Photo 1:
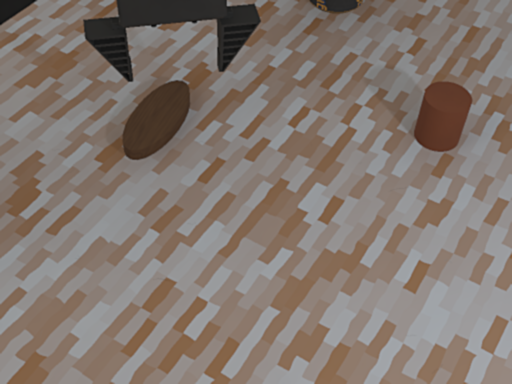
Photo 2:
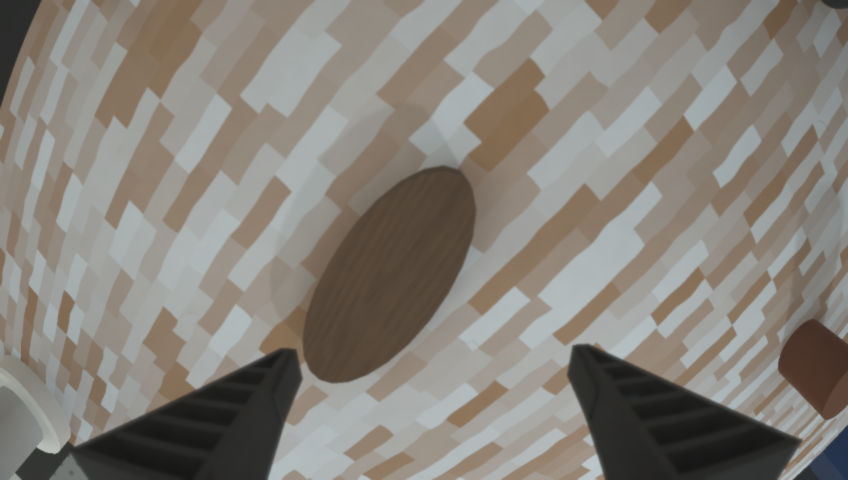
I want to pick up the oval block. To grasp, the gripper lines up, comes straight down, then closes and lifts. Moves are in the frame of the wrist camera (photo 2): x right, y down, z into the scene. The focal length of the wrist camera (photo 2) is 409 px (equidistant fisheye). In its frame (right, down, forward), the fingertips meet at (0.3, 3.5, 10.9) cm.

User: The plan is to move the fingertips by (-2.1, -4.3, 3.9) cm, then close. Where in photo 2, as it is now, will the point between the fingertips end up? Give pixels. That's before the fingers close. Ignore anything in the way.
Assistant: (375, 218)

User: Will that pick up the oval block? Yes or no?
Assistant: Yes

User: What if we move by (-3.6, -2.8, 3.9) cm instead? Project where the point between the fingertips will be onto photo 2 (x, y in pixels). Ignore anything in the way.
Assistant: (334, 259)

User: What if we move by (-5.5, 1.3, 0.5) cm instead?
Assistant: (256, 395)
